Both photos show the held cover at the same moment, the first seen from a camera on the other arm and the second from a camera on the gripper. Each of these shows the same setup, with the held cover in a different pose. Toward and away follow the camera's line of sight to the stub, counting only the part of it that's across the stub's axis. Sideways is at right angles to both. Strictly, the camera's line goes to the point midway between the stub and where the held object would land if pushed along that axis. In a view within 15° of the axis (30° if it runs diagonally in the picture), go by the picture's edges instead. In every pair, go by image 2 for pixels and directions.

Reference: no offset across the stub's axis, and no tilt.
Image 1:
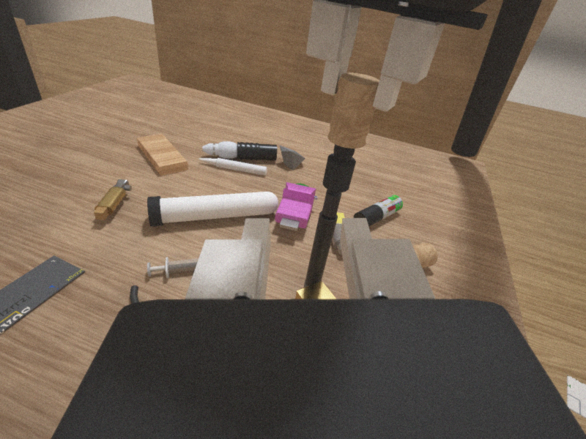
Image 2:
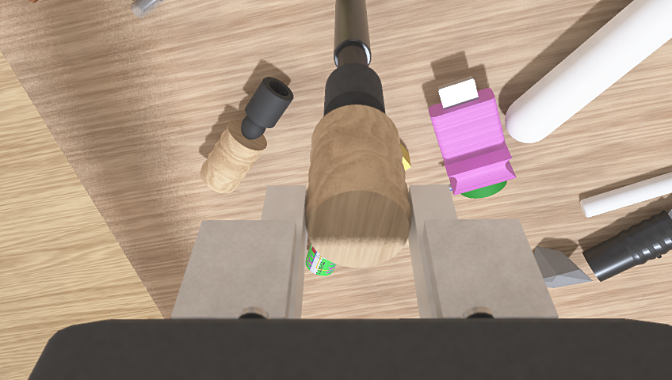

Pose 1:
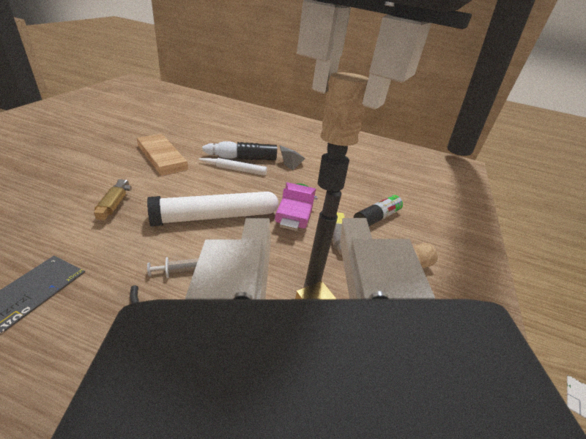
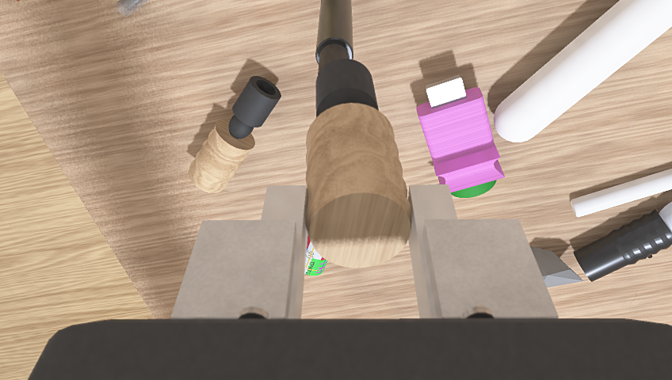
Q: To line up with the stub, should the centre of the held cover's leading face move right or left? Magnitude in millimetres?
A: Left, 3.6 mm
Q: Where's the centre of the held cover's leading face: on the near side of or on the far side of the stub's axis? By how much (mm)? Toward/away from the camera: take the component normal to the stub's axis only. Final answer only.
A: Near side, 0.7 mm
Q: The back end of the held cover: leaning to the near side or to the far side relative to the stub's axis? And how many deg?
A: Far side, 2°
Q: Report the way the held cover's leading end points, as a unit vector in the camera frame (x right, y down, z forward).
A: [-0.04, -0.61, 0.79]

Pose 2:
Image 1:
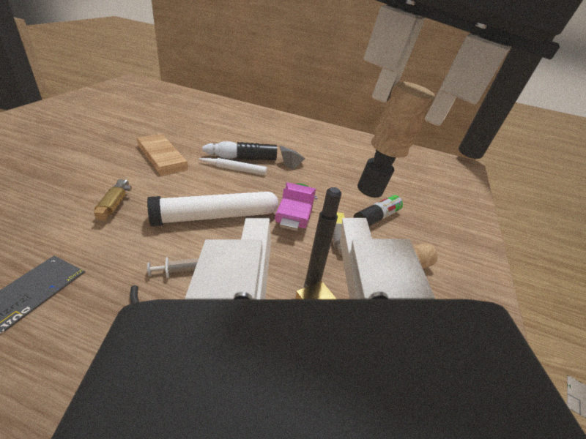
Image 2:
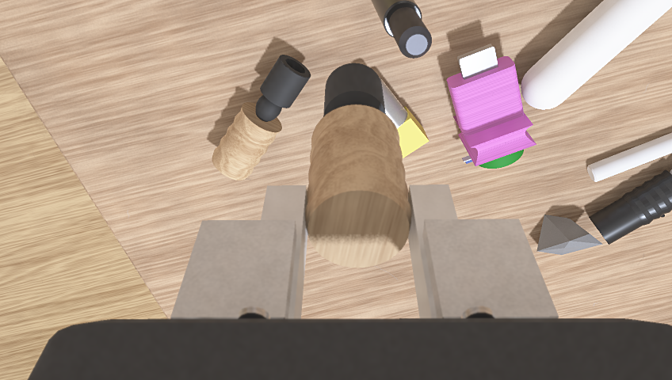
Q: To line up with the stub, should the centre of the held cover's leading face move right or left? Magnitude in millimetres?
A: Right, 24.6 mm
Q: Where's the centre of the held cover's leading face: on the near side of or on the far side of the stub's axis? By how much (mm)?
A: Far side, 3.8 mm
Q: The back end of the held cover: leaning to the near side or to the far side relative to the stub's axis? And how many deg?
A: Near side, 3°
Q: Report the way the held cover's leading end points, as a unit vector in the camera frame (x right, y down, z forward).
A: [0.01, -0.59, 0.81]

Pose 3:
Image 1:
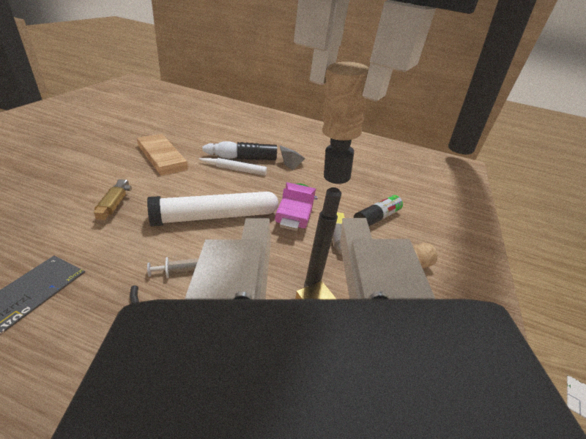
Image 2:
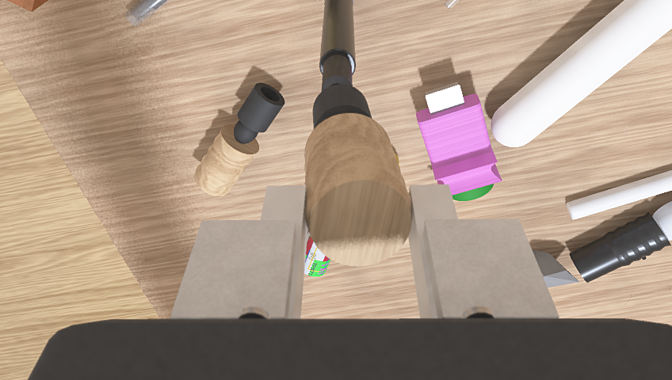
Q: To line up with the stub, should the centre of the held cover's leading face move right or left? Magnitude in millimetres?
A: Left, 1.3 mm
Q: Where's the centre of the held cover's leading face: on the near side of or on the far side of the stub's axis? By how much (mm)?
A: Far side, 2.0 mm
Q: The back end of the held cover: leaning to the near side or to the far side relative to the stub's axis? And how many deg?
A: Near side, 7°
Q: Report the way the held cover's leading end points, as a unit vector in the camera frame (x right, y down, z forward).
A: [-0.06, -0.48, 0.88]
